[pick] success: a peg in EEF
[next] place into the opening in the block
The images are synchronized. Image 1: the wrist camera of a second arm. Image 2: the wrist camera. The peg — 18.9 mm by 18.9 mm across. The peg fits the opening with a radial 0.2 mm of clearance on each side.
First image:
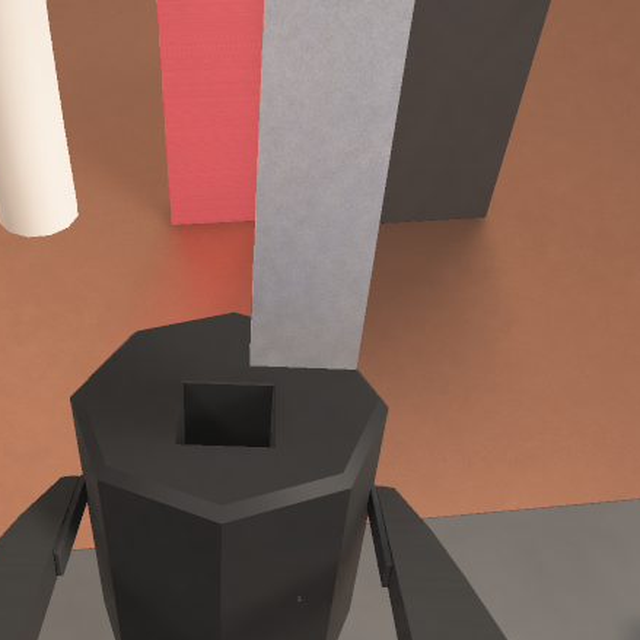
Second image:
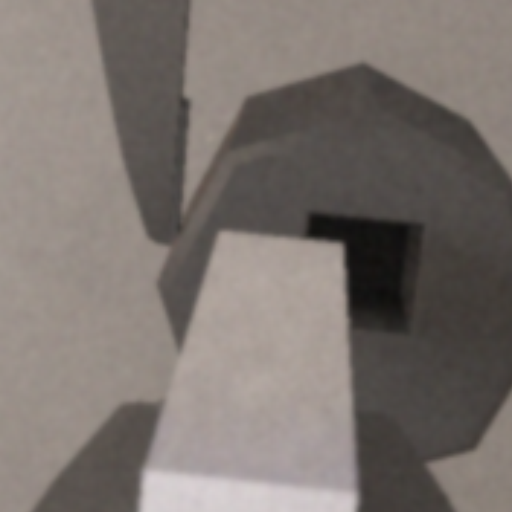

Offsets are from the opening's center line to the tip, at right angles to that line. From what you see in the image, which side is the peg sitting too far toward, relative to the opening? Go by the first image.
The right
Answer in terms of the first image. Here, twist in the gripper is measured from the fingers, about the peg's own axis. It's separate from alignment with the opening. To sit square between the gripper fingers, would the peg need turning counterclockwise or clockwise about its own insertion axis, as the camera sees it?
Counterclockwise
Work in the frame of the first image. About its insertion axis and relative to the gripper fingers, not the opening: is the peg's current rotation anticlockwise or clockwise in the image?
clockwise
